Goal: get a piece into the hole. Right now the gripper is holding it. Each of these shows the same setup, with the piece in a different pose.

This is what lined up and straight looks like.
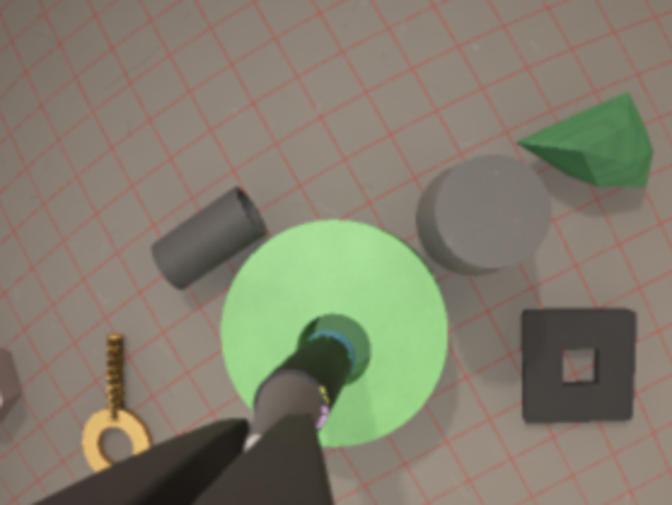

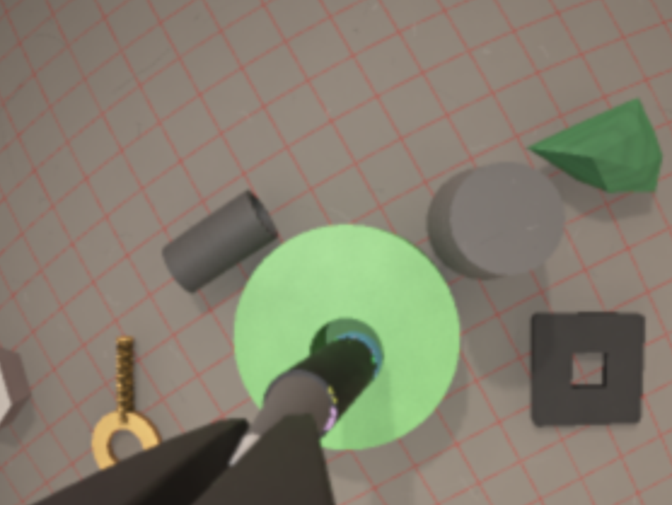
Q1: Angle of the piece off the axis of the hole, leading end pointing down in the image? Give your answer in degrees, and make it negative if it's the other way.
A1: 1
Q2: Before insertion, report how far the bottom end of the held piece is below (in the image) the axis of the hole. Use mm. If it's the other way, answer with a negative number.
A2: -0.8
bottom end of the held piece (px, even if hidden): (355, 359)
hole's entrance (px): (346, 355)
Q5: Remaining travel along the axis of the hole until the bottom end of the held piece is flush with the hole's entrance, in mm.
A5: Can't tell exactly when looking along the axis: roughly 2 to 23 mm. A look from the side would help.

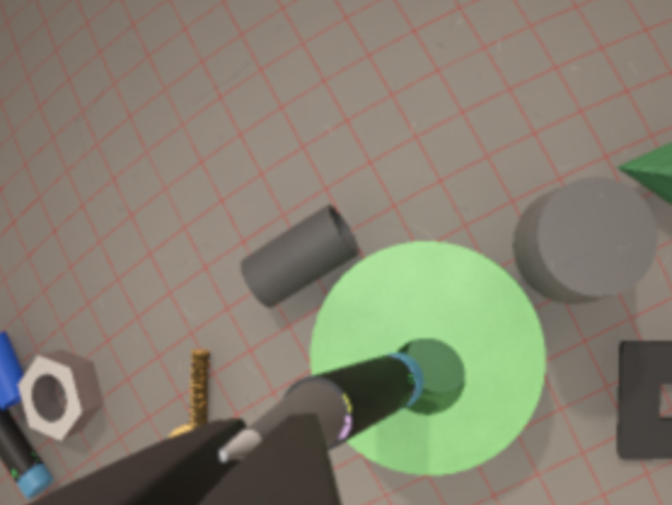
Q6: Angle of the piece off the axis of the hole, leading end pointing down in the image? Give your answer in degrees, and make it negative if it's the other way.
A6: 3
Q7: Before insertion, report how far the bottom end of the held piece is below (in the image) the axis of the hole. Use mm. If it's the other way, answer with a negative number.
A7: -0.2
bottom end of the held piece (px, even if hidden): (397, 379)
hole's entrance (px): (426, 376)
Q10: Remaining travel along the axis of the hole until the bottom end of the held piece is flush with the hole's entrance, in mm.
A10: Can't tell exactly when looking along the axis: roughly 0 to 18 mm. A look from the side would help.

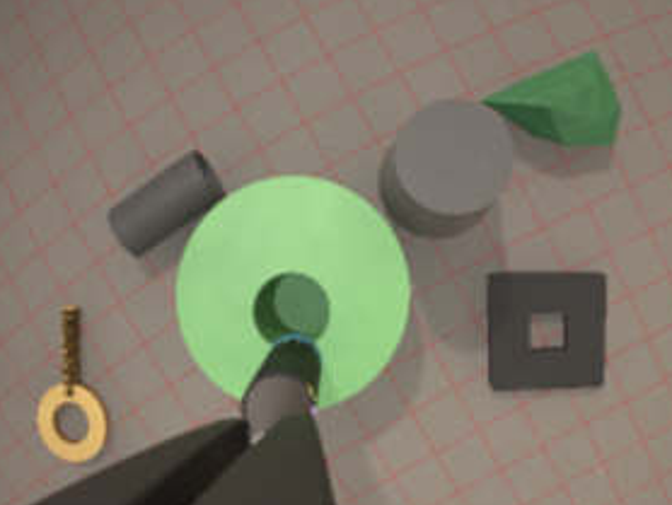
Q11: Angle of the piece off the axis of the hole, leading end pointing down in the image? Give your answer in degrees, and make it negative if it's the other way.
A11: 0
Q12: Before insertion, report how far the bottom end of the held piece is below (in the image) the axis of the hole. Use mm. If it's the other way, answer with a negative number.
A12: 14.5
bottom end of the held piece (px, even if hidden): (295, 361)
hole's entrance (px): (291, 311)
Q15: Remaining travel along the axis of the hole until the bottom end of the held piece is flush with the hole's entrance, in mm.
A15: Can't tell exactly when looking along the axis: roughly 0 to 15 mm. A look from the side would help.

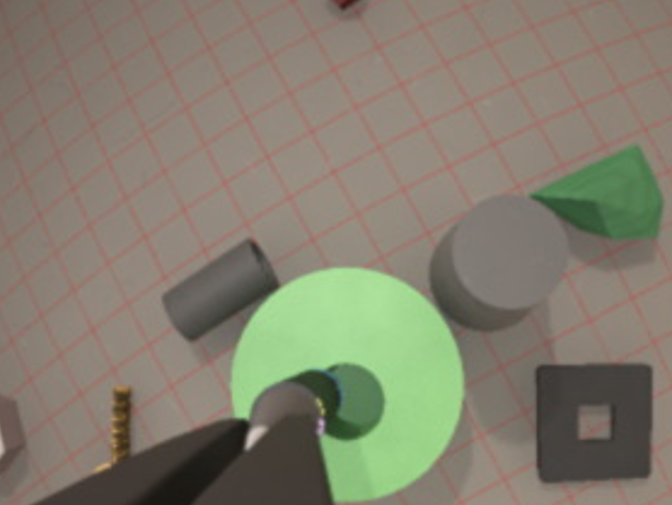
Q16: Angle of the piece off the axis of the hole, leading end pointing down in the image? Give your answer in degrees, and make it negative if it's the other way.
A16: 0
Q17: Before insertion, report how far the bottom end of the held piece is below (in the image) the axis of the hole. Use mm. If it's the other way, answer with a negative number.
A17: -2.6
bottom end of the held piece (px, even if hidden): (316, 395)
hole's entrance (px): (346, 402)
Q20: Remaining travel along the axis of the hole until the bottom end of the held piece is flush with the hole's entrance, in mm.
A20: Can't tell exactly when looking along the axis: roughly 0 to 14 mm. A look from the side would help.

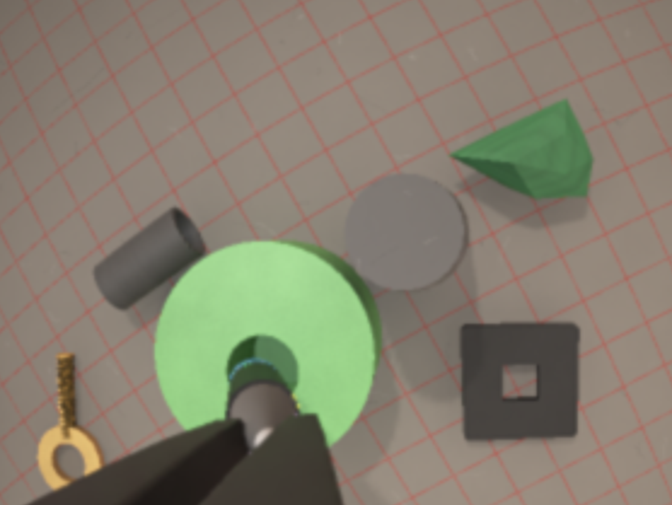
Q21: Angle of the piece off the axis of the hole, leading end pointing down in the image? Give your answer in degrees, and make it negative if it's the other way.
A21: 5
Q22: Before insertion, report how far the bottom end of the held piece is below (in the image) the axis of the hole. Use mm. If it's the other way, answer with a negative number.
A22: 2.0
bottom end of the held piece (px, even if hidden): (255, 386)
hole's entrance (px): (262, 372)
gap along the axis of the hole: 10.4 mm
